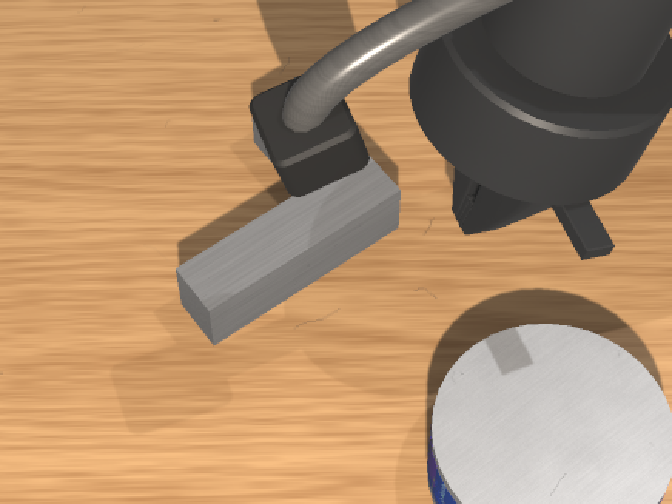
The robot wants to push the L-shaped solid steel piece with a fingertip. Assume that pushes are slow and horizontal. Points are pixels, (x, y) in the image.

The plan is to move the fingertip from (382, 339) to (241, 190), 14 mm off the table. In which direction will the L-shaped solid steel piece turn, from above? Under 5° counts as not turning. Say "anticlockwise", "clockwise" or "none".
clockwise
